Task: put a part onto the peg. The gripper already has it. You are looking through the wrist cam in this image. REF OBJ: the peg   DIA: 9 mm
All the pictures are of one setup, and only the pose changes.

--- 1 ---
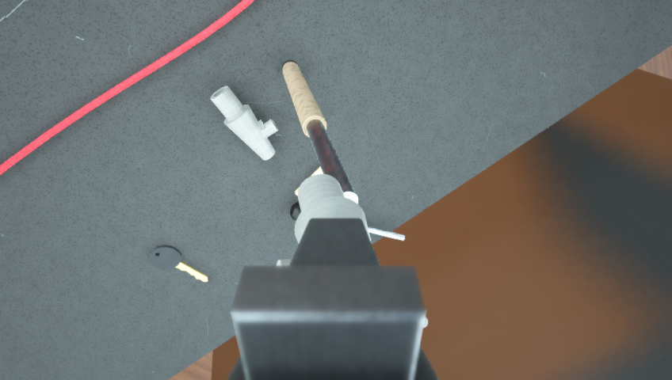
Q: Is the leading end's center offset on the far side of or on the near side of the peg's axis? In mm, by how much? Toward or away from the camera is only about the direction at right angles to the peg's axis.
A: near side, 8.4 mm
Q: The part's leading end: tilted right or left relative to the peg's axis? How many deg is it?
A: 0°
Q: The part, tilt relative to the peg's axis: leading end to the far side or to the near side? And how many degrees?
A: 0°
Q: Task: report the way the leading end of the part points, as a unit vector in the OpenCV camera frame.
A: [-0.22, -0.53, 0.82]
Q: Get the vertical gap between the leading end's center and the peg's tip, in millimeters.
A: 0.2 mm

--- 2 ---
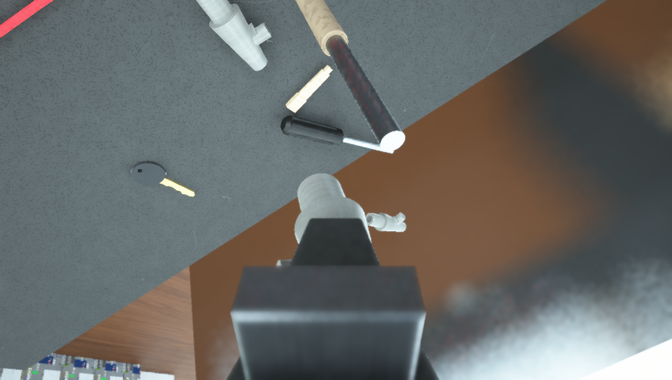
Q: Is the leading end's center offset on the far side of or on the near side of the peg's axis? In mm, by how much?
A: far side, 5.1 mm
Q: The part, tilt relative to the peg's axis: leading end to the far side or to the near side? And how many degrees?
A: far side, 16°
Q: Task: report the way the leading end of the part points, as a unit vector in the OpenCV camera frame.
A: [-0.22, -0.54, 0.82]
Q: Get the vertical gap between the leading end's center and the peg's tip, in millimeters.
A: 2.2 mm
